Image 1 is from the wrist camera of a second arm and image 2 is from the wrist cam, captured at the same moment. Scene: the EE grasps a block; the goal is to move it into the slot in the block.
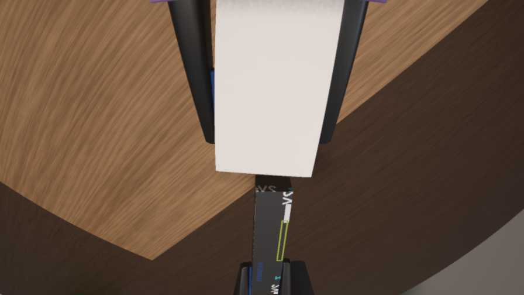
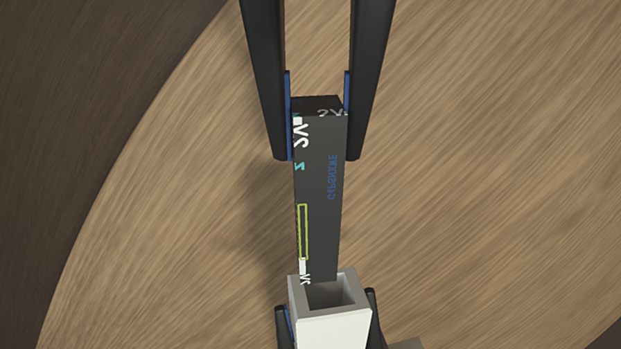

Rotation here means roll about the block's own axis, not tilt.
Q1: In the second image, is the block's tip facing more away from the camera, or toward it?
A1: away

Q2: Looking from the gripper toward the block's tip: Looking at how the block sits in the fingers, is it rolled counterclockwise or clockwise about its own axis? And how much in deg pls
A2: counterclockwise, 8°
